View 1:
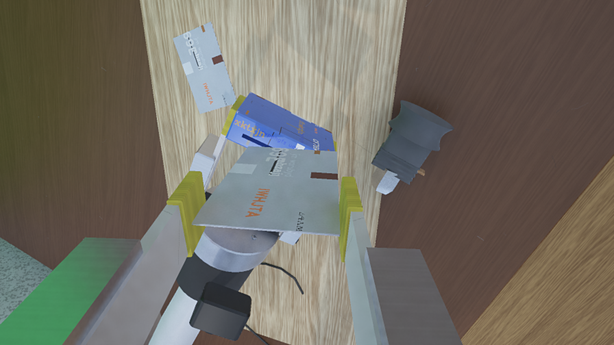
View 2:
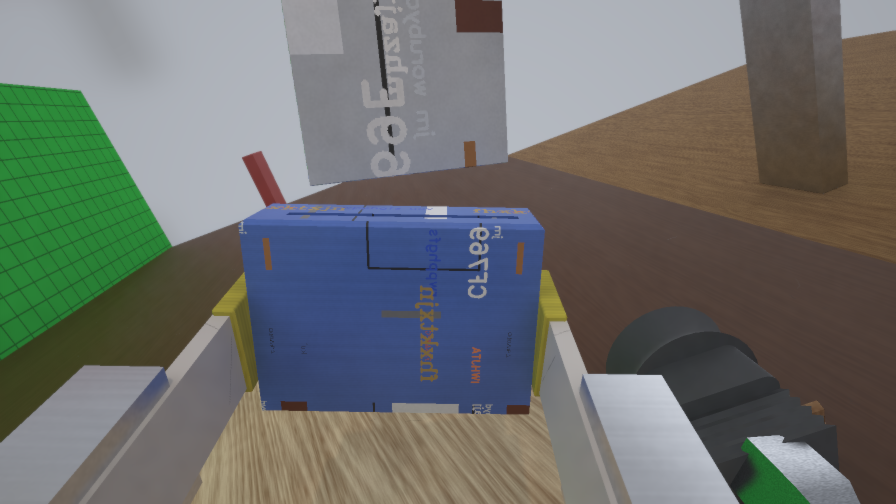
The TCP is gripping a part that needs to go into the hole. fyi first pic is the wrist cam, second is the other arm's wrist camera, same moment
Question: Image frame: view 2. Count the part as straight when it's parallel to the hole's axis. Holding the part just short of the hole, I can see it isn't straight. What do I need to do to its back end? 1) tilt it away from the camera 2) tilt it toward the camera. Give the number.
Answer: 2
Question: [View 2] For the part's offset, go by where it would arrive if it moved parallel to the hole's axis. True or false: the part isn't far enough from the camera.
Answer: False
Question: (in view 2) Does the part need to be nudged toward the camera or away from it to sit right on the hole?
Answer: Toward it
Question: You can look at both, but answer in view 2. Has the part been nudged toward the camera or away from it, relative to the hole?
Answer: Away from it
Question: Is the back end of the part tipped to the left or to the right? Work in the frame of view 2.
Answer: left
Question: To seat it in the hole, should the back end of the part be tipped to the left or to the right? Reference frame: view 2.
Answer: right
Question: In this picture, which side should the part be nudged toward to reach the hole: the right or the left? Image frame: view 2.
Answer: It should be nudged toward the left.
